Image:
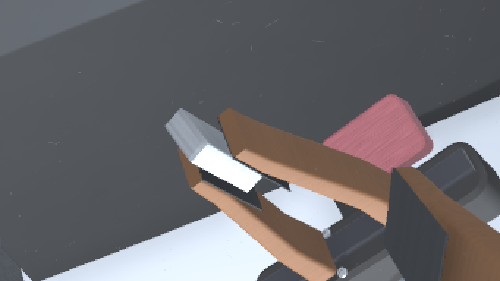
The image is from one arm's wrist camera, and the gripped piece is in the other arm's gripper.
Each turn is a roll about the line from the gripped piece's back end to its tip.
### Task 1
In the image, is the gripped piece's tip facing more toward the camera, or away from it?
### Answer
toward

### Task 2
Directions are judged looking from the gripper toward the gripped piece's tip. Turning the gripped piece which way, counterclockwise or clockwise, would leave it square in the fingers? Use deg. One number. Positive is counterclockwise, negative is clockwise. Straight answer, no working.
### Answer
15.1
